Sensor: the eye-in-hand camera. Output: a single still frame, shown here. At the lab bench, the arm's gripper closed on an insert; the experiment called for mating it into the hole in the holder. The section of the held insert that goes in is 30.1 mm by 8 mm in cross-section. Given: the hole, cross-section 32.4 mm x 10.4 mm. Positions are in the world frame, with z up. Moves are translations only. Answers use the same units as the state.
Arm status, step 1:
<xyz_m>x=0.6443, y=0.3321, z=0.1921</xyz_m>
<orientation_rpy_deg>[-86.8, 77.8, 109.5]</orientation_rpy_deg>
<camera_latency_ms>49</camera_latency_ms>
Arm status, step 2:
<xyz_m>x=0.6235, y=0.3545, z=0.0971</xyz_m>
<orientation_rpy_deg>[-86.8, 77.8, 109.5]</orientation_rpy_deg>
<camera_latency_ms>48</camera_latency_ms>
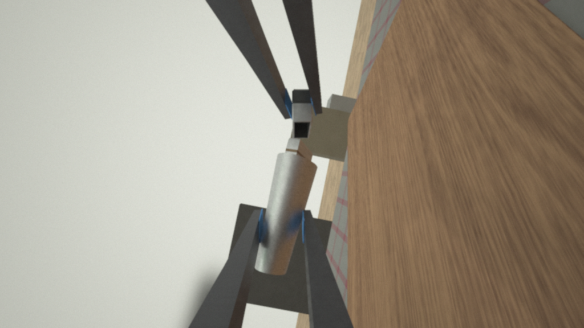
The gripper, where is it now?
x=0.6235, y=0.3545, z=0.0971
